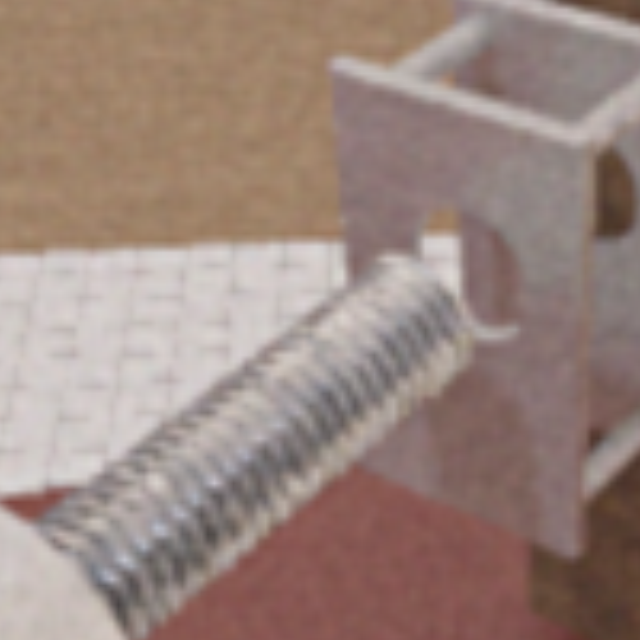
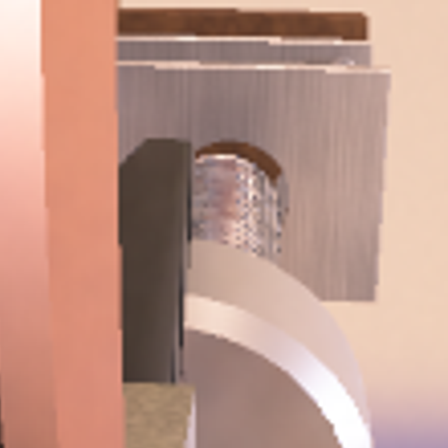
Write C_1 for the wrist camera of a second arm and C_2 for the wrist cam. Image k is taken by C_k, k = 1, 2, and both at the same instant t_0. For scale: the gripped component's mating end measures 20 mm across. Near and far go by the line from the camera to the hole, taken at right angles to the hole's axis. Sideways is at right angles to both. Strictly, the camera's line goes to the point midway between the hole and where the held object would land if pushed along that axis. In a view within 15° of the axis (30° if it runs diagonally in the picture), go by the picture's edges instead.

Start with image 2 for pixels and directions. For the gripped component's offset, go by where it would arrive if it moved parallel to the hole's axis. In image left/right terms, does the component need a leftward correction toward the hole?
No

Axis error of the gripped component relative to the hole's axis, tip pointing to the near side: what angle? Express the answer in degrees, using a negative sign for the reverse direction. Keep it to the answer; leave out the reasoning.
-1.4

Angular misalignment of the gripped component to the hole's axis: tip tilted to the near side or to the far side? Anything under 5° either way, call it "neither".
neither

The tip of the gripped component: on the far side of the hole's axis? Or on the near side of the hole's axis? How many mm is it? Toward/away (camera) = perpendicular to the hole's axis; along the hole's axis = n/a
near side, 0.8 mm

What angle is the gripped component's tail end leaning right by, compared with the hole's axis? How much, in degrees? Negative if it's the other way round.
-2.1

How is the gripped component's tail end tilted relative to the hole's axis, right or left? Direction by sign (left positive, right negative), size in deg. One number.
2.1
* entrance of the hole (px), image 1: (468, 275)
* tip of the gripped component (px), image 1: (420, 315)
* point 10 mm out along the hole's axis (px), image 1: (426, 308)
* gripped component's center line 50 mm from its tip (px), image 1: (176, 510)
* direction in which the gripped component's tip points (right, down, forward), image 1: [0.62, -0.56, 0.55]
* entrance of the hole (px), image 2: (230, 199)
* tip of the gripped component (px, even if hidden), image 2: (220, 211)
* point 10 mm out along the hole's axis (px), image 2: (229, 216)
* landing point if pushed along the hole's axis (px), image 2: (221, 193)
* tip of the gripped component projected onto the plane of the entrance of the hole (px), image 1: (463, 282)

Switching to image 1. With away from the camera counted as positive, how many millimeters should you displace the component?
-1.7 mm
